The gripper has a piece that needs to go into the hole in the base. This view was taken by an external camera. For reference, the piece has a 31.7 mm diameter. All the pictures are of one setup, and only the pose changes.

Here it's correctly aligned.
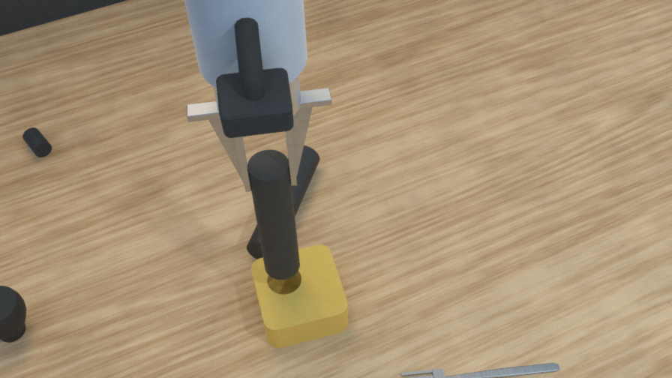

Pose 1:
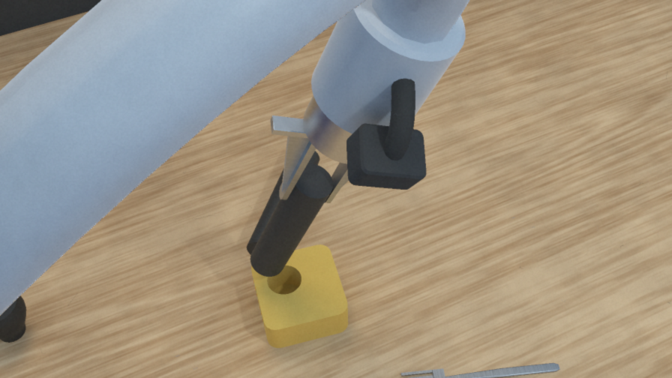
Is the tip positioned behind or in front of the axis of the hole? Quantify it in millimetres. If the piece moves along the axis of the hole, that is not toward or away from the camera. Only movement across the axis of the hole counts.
6.5 mm behind
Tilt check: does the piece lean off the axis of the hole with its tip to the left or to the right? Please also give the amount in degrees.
20° left
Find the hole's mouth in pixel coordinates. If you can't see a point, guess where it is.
(284, 279)
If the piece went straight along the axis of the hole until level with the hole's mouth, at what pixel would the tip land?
(269, 276)

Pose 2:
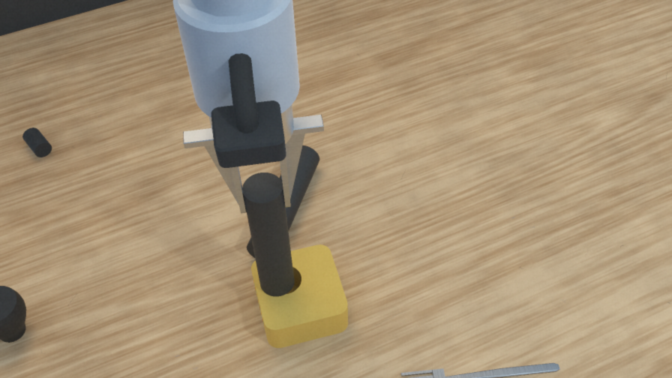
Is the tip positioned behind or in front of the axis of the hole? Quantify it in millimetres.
1.4 mm in front
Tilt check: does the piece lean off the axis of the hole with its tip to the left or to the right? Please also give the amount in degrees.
0°
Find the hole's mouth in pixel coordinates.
(284, 279)
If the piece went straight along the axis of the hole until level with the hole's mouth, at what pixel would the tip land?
(277, 282)

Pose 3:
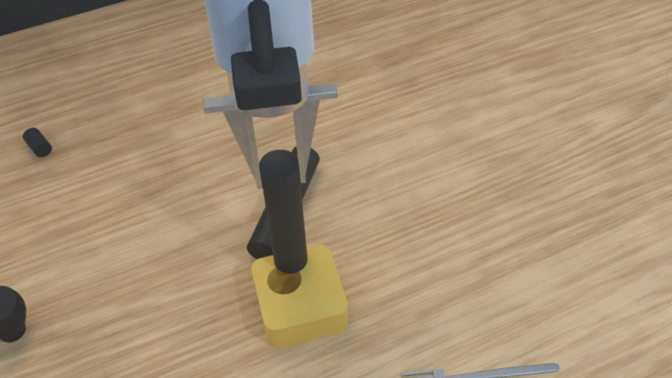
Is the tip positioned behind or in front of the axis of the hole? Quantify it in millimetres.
21.2 mm behind
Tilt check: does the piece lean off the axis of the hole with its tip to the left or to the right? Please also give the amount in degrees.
0°
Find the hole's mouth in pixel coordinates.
(284, 279)
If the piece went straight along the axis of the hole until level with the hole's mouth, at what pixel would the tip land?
(290, 259)

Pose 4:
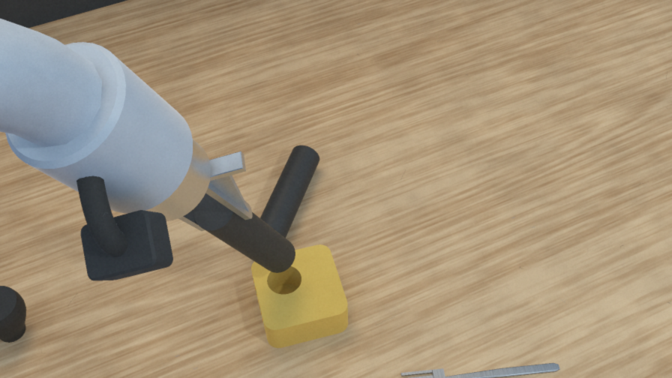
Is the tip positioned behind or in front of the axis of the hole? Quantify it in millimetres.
3.0 mm behind
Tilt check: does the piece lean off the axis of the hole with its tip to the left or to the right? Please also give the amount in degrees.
18° right
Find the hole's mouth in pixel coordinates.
(284, 279)
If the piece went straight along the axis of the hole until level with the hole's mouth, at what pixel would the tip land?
(281, 277)

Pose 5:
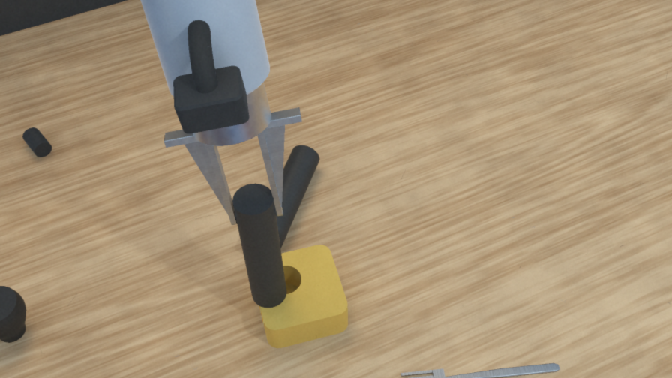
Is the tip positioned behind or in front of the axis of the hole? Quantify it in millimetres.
11.5 mm in front
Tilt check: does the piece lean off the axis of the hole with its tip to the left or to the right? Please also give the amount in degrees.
0°
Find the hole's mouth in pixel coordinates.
(284, 279)
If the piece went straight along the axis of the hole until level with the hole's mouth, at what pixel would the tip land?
(269, 292)
